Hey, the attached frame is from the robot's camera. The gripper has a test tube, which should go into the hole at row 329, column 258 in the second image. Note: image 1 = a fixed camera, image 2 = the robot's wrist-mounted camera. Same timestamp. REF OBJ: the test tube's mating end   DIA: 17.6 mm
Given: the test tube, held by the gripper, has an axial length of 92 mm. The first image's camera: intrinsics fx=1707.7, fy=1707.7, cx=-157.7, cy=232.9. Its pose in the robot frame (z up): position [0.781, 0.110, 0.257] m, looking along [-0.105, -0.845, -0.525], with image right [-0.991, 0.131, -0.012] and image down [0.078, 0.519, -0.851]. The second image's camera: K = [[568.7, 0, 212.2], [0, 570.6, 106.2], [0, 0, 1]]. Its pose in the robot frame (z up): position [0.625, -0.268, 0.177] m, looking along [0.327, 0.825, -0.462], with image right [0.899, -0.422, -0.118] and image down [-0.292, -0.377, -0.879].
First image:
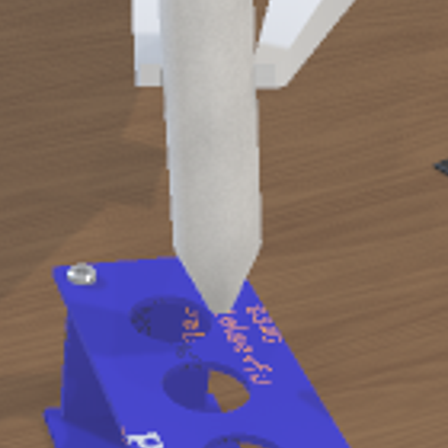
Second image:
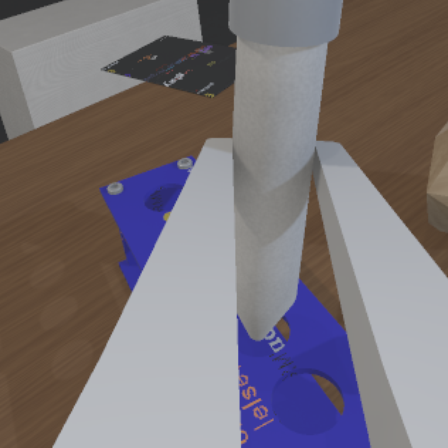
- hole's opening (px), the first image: (206, 386)
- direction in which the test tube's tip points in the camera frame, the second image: [-0.02, 0.89, 0.46]
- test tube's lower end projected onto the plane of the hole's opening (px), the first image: (214, 355)
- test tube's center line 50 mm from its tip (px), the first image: (209, 93)
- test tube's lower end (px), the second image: (257, 333)
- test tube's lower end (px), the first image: (220, 308)
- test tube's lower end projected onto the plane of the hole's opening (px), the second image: (260, 364)
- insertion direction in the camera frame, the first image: [0.01, 0.85, 0.52]
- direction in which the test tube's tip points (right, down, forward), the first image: [0.15, 0.86, 0.49]

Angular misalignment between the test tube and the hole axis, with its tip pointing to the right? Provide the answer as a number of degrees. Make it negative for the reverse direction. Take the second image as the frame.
-8

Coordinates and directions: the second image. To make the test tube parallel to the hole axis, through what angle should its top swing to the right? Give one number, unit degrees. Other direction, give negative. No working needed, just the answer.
-8

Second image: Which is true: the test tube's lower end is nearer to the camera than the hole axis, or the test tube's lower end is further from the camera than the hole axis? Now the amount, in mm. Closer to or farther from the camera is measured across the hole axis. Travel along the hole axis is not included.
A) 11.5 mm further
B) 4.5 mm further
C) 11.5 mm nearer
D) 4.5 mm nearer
C
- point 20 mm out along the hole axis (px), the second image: (252, 278)
